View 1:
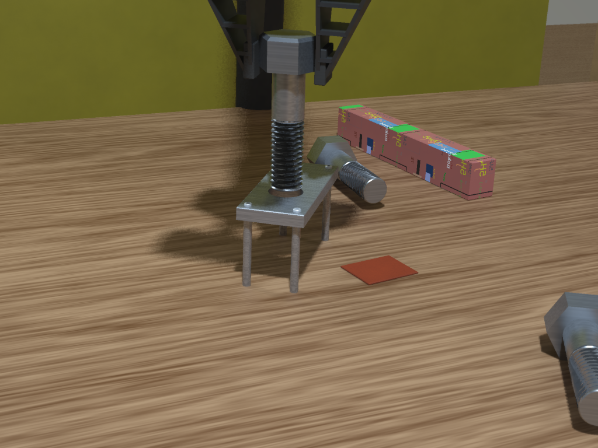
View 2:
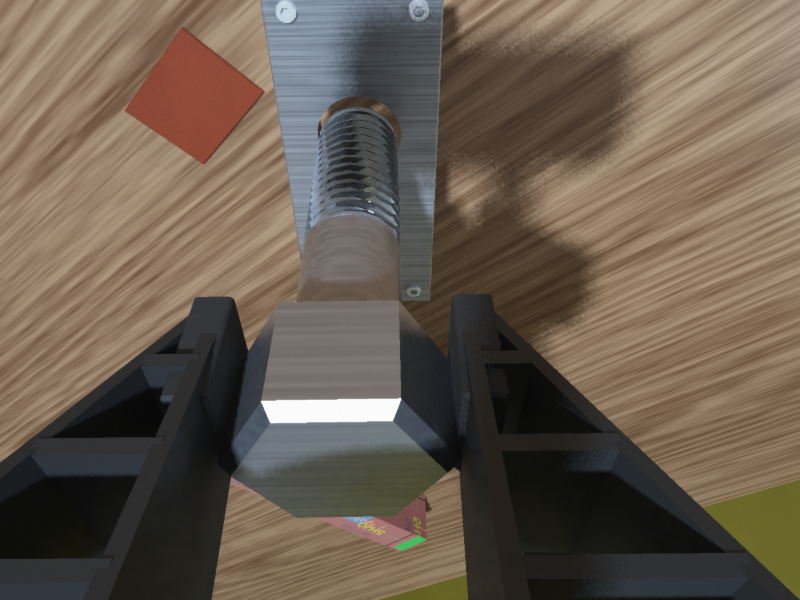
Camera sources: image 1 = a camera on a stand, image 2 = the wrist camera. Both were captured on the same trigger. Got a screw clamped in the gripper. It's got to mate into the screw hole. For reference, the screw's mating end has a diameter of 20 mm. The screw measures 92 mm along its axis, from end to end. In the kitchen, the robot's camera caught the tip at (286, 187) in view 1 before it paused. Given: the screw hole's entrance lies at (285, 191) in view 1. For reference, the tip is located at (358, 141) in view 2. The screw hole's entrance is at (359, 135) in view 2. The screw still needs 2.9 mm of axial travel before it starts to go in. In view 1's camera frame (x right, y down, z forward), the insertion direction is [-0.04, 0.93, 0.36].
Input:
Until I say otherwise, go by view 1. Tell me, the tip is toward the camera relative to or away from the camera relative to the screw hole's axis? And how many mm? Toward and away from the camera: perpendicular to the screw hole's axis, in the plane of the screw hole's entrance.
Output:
toward, 0.2 mm

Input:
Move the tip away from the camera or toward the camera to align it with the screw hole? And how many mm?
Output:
away, 0.2 mm

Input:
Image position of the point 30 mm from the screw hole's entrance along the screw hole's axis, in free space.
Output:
(287, 143)

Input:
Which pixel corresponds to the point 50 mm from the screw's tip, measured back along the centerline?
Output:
(288, 106)

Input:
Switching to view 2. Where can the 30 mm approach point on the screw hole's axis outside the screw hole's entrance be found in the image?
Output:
(354, 205)

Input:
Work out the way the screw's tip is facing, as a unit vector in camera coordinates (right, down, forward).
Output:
[-0.01, -0.71, 0.71]

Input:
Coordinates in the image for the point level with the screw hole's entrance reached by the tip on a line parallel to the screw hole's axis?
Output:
(358, 135)

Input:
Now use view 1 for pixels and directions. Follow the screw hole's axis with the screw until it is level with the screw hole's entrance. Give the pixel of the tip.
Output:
(286, 191)
